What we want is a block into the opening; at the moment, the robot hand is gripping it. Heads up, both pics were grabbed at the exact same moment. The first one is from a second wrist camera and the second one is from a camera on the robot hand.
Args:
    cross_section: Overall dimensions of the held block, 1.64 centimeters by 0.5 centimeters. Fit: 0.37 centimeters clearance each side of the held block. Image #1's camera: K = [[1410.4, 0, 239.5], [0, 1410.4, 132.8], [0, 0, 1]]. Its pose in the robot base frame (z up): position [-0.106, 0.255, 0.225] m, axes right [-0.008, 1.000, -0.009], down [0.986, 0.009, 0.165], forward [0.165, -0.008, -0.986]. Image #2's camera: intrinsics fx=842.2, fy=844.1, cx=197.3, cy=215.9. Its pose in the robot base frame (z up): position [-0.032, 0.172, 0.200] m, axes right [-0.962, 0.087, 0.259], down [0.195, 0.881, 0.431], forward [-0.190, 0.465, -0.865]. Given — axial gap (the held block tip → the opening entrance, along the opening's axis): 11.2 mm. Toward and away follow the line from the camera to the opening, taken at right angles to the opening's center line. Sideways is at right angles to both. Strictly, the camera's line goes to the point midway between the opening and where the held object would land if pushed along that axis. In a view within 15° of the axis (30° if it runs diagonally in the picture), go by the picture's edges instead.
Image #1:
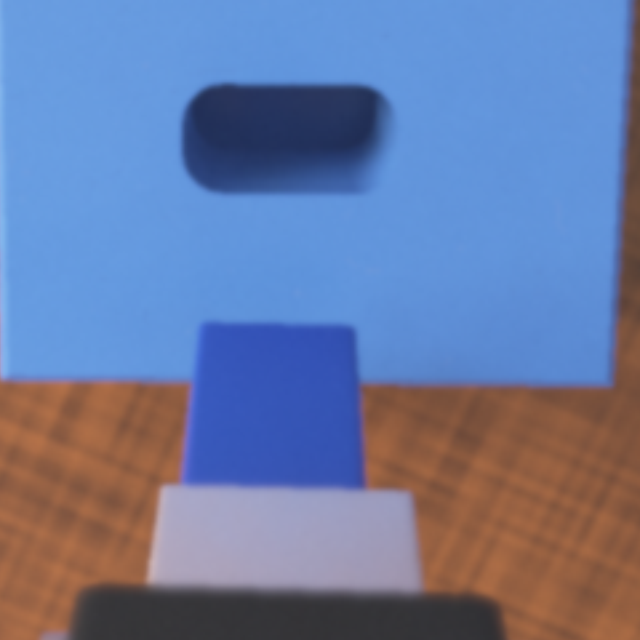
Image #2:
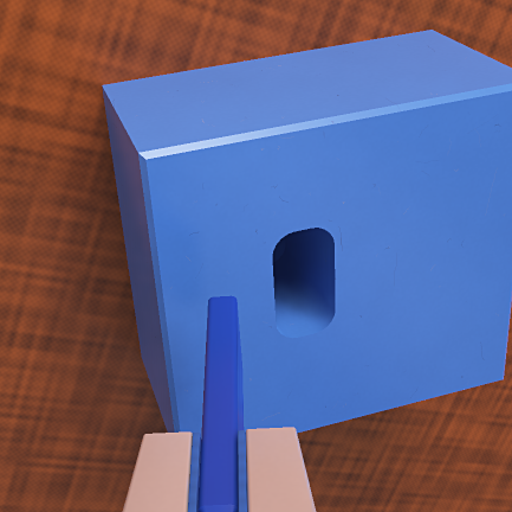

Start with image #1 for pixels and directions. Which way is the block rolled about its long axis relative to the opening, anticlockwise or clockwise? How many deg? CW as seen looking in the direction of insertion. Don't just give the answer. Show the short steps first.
Across its tip, its midline runs from [208, 336] to [346, 339]
Matched to the opening, that would run from [208, 336] to [346, 339]
So it's rolled about 0°
Answer: 0°
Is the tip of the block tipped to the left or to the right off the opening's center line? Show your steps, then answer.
Tip at [277, 337]
20 mm back along its center line: [274, 463]
If it were straight, that would be at [280, 405]
The difference has a component of 6.2 px to the left
At about 11.01 px/mm, that's 6.2 / 11.01 = 0.6 mm
Its back end leans asin(0.6 / 20) = 2° that way, so its tip points to the right
Answer: Right
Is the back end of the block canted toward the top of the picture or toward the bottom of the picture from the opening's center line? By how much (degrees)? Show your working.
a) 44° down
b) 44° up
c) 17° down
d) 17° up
Tip at [277, 337]
20 mm back along its center line: [274, 463]
If it were straight, that would be at [280, 405]
The difference has a component of 61.3 px toward the bottom of the picture
At about 10.47 px/mm, that's 61.3 / 10.47 = 5.9 mm
Its back end leans asin(5.9 / 20) = 17° that way, so its tip points toward the top of the picture
Answer: c
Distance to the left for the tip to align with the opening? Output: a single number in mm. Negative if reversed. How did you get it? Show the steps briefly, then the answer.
Tip at [277, 337], opening at [289, 139]
Gap along the axis ≈ 11.2 mm
Pushed straight in, it lands at [275, 306]
Its miss has a component of 13.3 px to the left
Scale that way ≈ 9.02 px/mm
Offset = 13.3 / 9.02 = 1.5 mm
Answer: -1.5
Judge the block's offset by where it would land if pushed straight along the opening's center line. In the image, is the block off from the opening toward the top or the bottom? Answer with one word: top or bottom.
bottom
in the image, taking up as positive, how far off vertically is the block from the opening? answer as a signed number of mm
-19.0 mm
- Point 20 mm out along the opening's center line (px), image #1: [294, 174]
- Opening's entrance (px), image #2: [304, 284]
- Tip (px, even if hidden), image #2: [225, 333]
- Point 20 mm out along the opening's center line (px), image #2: [348, 343]
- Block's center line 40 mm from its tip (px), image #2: [223, 507]
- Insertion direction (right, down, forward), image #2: [-0.26, -0.43, 0.86]
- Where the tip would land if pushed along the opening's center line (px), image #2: [208, 300]
